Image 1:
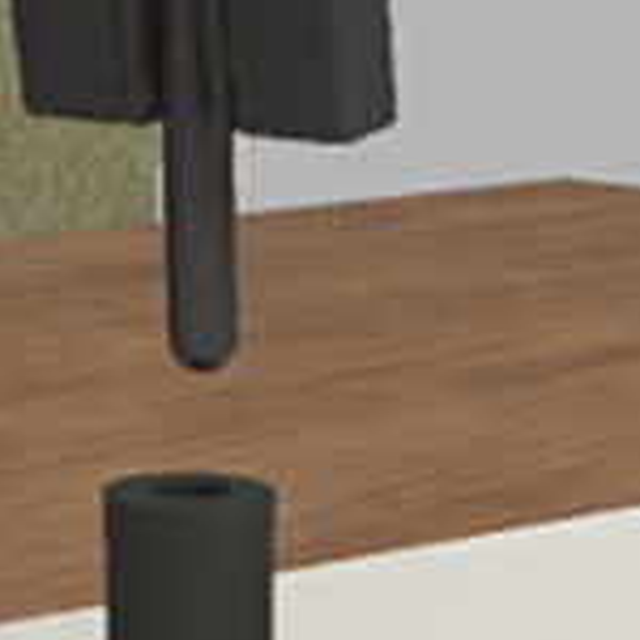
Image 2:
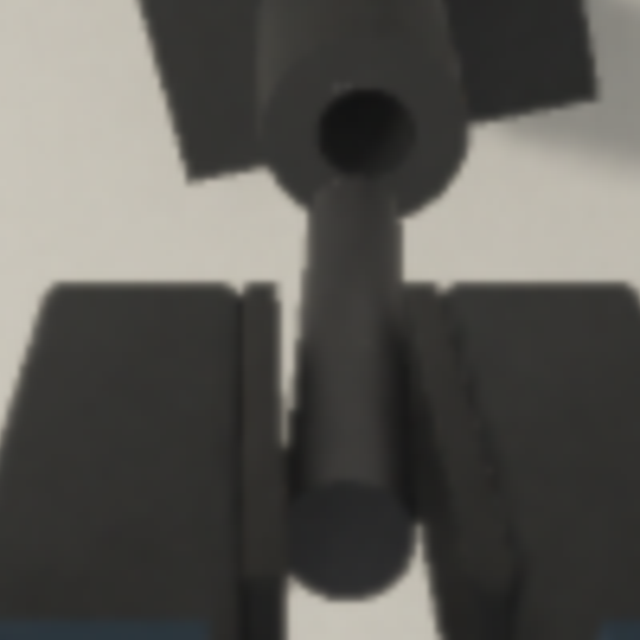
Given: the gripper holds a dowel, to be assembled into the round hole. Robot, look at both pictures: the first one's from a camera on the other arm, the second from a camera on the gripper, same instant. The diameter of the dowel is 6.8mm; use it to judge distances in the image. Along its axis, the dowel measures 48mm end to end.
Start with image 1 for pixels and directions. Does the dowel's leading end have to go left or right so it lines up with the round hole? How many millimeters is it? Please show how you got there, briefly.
Tip at [204, 371], round hole at [190, 490]
Gap along the axis ≈ 11.9 mm
Pushed straight in, it lands at [204, 491]
Its miss has a component of 14.6 px right
Scale that way ≈ 10.36 px/mm
Offset = 14.6 / 10.36 = 1.4 mm
So: left, 1.4 mm
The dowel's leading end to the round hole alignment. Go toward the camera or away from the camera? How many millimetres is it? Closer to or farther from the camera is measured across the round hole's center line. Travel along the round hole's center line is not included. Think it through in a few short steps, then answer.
Image 1: tip at [204, 371], round hole at [190, 490]
Image 2: tip at [354, 207], round hole at [366, 133]
Let g be the gap along the axis, d the offset away from image 1's camera, and s the offset to the right in image 1
s ≈ 1.4 mm
In image 1 it looks 11.5 mm out along the axis: 0.97 g + 0.22 d = 11.5
In image 2 it looks 5.3 mm out along the axis: 0.43 g + 0.8 d + 0.41 s = 5.3
Solving: g = 12.0 mm, d = -0.5 mm
So: away, 0.5 mm
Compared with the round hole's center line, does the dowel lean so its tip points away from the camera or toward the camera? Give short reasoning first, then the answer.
If it were straight, the dowel would be seen about 80° from end-on
It's seen about 71° from end-on
Its rear end leans 80 - 71 = 9° toward the camera, so its tip points away from the camera
So: away
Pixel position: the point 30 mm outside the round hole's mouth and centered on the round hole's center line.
[189, 180]
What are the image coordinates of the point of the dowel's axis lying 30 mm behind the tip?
[194, 59]
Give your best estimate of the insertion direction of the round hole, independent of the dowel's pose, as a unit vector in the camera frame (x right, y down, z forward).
[-0.05, 0.96, 0.28]
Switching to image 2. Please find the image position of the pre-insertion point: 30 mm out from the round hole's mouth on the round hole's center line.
[390, 332]
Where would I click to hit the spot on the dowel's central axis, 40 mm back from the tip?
[348, 461]
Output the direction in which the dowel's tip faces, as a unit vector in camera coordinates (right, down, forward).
[0.06, -0.33, 0.94]
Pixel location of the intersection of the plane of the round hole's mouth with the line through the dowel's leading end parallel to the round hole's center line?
[347, 137]
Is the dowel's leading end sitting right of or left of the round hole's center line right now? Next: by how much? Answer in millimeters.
left, 1.5 mm
